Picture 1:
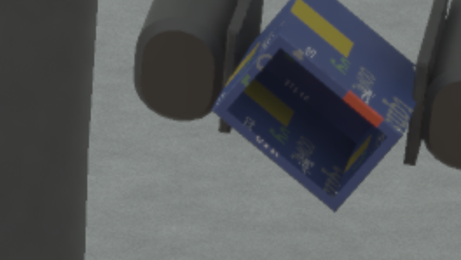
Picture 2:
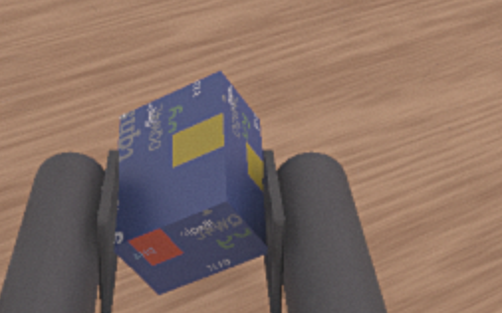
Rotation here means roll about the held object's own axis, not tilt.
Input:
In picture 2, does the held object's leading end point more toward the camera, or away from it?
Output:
Away
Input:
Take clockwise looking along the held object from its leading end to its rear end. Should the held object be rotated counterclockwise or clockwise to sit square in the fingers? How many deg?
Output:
31° counterclockwise
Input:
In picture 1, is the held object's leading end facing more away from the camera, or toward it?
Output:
Toward
